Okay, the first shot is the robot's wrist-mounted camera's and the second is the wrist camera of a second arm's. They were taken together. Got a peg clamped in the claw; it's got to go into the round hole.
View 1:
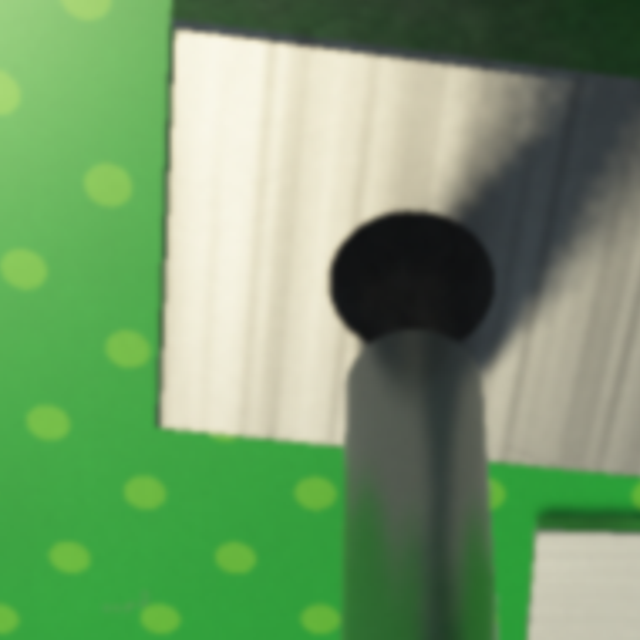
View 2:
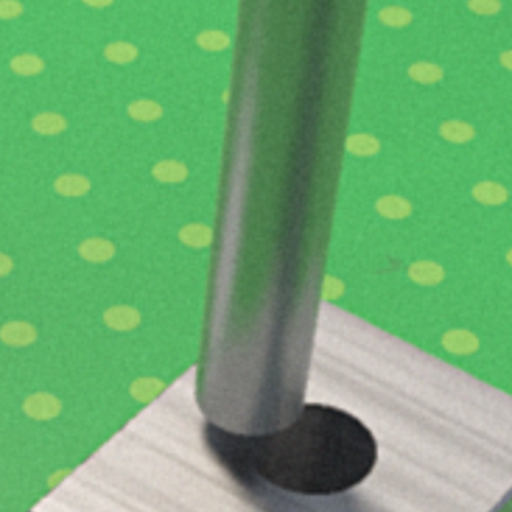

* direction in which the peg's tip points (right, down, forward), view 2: [-0.05, 0.66, 0.75]
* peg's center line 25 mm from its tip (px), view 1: (419, 638)
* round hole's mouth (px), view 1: (411, 284)
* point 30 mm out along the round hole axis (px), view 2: (344, 159)

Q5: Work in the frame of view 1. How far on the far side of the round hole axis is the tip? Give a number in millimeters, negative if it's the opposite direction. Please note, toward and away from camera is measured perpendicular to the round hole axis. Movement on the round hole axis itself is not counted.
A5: 6.0

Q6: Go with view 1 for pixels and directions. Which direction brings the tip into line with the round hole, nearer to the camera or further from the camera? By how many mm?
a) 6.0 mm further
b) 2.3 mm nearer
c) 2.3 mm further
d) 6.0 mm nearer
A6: d
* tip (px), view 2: (249, 395)
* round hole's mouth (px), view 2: (311, 448)
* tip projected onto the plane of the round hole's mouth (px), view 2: (246, 422)
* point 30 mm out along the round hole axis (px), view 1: (416, 595)
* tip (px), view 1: (414, 390)
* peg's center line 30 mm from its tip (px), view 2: (289, 106)
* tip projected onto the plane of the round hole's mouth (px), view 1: (414, 362)
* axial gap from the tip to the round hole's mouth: 3.1 mm

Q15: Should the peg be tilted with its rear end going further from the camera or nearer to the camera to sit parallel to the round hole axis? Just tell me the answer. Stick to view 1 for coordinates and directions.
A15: further

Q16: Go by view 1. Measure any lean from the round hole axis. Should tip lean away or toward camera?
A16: toward
